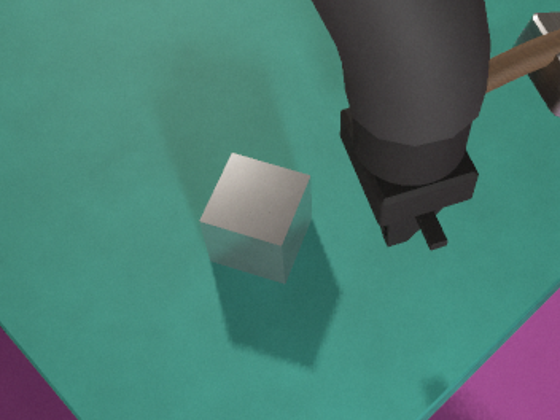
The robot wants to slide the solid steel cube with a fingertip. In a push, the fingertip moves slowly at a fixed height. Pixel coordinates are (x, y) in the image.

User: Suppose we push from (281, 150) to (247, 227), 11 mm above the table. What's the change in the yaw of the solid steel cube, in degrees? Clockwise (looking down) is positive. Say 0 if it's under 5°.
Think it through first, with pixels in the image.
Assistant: In the image, it goes mostly down.
The center of mass is at (259, 219). Projected to the push's height, it's at (260, 231).
The push's line passes left of the center of mass.
Pushing down, left of the center of mass, turns it counterclockwise.
Answer: -39
